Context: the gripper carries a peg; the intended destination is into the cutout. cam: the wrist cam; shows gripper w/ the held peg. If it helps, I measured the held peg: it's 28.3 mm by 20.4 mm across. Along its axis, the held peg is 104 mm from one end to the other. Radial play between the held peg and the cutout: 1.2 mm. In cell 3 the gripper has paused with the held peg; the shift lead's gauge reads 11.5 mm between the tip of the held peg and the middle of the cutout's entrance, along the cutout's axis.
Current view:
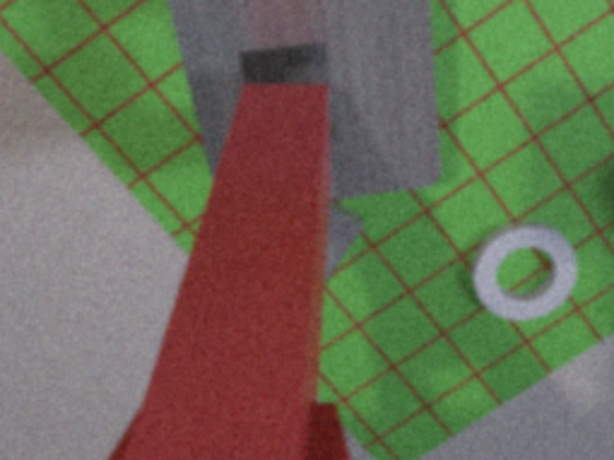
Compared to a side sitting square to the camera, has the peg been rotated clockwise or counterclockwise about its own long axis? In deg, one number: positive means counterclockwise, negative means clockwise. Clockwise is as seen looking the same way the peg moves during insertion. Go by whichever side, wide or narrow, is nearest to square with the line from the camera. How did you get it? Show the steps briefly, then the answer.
Across its tip, its midline runs from (253, 131) to (324, 130)
Square to the camera, that would run from (253, 125) to (324, 136)
So it's rolled about 11° counterclockwise
=> 11

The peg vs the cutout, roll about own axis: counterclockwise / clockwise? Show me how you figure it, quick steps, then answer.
Across its tip, its midline runs from (253, 131) to (324, 130)
Matched to the cutout, that would run from (254, 134) to (324, 127)
So it's rolled about 6° clockwise
=> Clockwise

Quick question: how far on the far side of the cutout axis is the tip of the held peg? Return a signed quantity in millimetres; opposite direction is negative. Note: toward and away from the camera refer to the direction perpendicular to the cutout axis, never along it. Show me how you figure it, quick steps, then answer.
Tip at (289, 131), cutout at (290, 98)
Gap along the axis ≈ 11.5 mm
Pushed straight in, it lands at (289, 108)
Its miss has a component of 9.9 px farther from the camera
Scale that way ≈ 3.26 px/mm
Offset = 9.9 / 3.26 = 3.0 mm
=> 3.0
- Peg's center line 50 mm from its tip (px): (265, 272)
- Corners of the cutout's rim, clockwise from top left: (237, 52), (325, 41), (339, 140), (257, 152)
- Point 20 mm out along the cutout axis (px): (289, 139)
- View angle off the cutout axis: 29°
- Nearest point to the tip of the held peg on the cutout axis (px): (290, 120)
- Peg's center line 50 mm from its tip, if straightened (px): (286, 272)
